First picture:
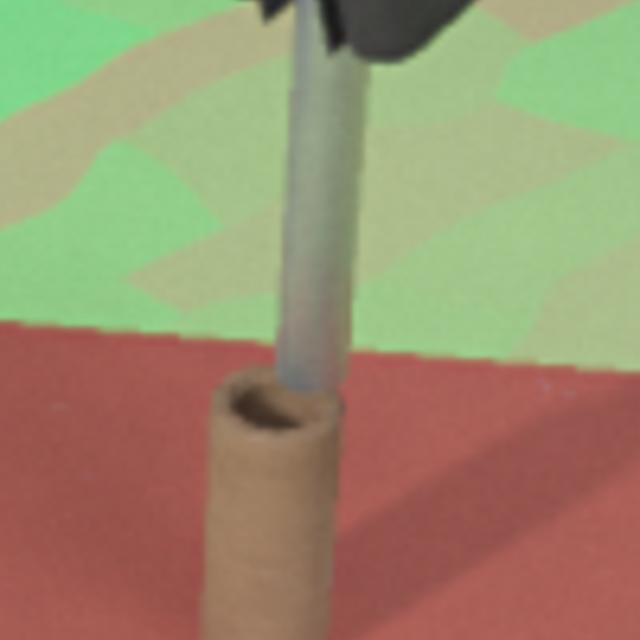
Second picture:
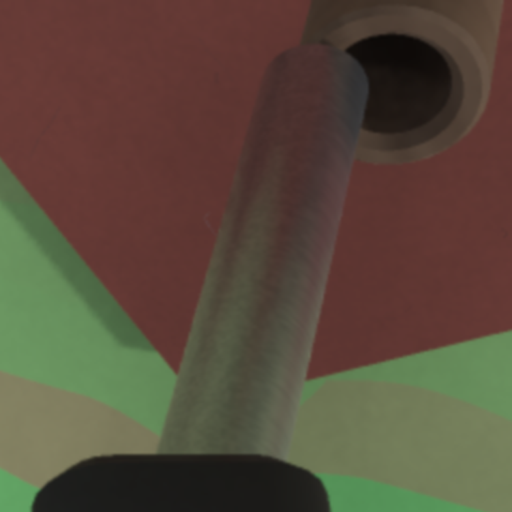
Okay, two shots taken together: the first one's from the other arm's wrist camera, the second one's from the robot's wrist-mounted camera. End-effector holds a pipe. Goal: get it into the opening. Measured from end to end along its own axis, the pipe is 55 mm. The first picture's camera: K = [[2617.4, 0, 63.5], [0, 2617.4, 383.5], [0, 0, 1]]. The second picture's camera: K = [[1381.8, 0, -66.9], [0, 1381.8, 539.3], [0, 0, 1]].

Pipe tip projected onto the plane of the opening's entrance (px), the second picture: [316, 80]
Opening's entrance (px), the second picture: [387, 93]
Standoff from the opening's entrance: 0.8 mm
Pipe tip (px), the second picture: [313, 89]
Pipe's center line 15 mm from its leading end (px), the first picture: [320, 229]
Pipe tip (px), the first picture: [311, 372]
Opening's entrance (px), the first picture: [277, 400]
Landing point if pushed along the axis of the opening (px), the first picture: [310, 379]
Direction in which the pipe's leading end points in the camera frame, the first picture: [0.00, 0.81, 0.59]

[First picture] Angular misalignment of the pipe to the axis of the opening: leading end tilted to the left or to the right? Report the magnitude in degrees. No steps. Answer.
0.0°
